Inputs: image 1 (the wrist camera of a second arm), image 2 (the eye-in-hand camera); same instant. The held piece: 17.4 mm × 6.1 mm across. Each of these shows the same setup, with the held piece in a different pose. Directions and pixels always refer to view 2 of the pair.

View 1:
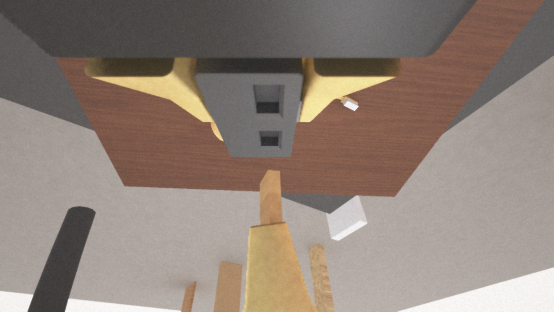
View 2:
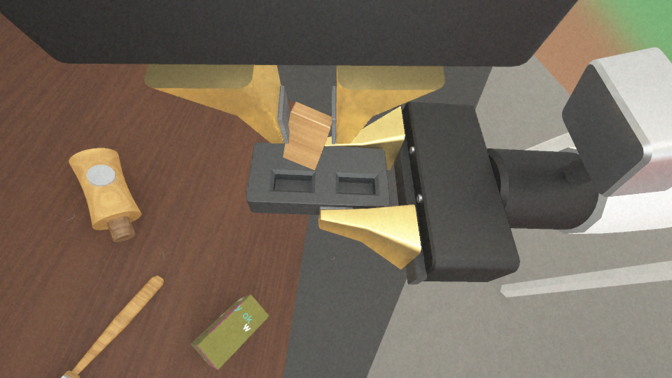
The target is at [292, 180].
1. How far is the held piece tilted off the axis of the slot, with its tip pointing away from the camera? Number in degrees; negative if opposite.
3
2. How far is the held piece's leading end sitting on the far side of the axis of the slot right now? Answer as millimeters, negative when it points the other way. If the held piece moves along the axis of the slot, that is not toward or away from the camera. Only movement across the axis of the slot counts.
-1
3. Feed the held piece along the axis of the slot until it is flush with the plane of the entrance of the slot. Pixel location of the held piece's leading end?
[301, 181]
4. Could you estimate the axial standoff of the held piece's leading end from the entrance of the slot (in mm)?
23 mm

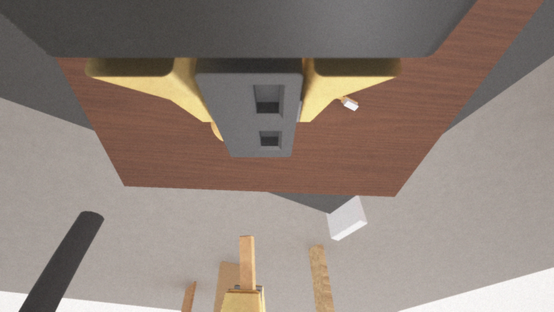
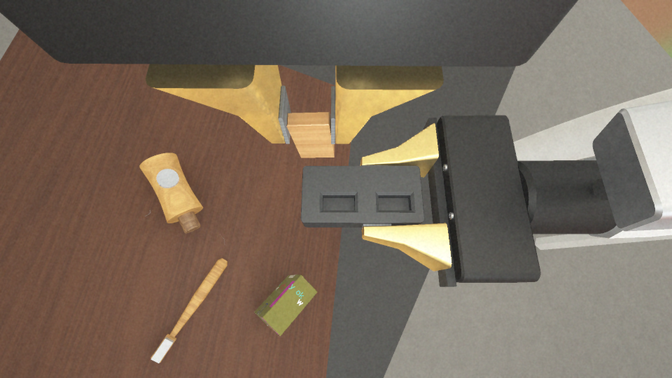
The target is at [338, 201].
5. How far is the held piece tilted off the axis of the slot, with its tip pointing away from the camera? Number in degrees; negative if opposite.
4
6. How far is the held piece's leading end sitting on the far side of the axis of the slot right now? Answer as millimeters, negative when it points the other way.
13
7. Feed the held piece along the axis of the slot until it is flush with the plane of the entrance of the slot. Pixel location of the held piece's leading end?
[322, 185]
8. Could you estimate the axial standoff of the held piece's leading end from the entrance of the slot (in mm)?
52 mm
